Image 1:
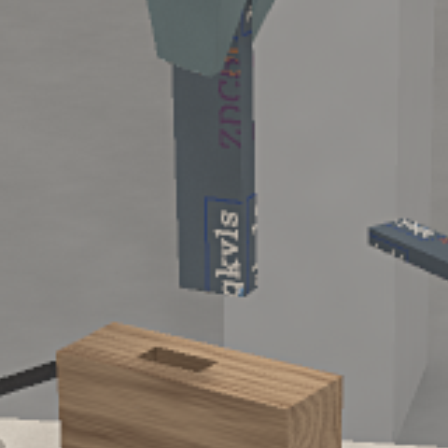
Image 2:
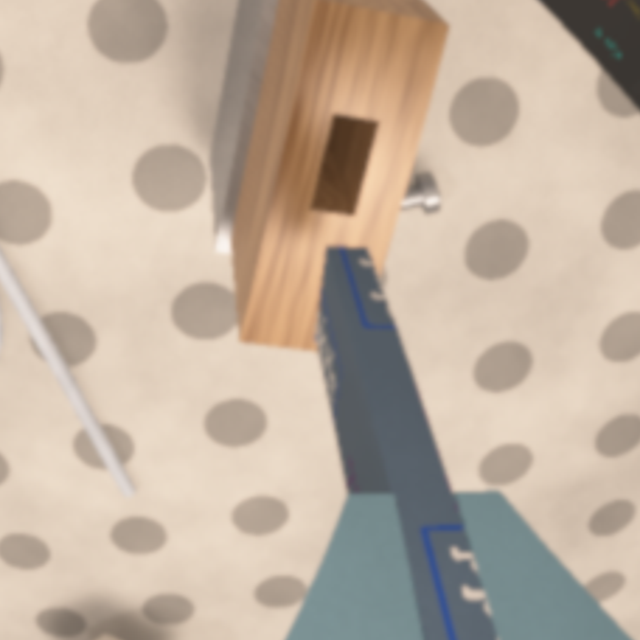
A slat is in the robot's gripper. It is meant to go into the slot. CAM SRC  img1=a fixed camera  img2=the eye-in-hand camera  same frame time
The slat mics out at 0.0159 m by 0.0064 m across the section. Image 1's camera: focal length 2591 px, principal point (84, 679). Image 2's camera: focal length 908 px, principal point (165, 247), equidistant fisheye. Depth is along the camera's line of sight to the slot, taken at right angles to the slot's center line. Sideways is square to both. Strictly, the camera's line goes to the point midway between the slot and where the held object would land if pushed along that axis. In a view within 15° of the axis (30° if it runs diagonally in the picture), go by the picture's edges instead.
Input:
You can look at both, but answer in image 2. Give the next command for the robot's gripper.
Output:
Roll the slat 8° clockwise, as seen from its rear end. Move the slat 6.8 mm right and 10.3 mm to the near side. Then slide it straight in.

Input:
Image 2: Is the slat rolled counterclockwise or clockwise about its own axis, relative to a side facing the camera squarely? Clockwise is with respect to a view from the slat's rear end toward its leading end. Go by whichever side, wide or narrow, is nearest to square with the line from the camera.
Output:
clockwise
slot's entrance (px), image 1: (177, 359)
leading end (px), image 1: (218, 288)
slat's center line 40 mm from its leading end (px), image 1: (213, 109)
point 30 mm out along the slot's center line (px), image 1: (173, 232)
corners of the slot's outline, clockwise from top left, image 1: (135, 357), (156, 346), (218, 361), (198, 373)
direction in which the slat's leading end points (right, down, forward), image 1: [0.05, 0.87, 0.48]
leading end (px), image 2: (340, 292)
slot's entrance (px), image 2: (344, 166)
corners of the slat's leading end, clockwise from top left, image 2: (325, 245), (368, 246), (355, 336), (314, 335)
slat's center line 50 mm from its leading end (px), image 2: (405, 535)
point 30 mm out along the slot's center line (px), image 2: (379, 256)
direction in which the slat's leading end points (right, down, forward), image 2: [0.02, -0.48, 0.88]
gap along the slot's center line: 19.6 mm
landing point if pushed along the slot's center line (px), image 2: (323, 231)
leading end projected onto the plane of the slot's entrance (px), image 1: (219, 371)
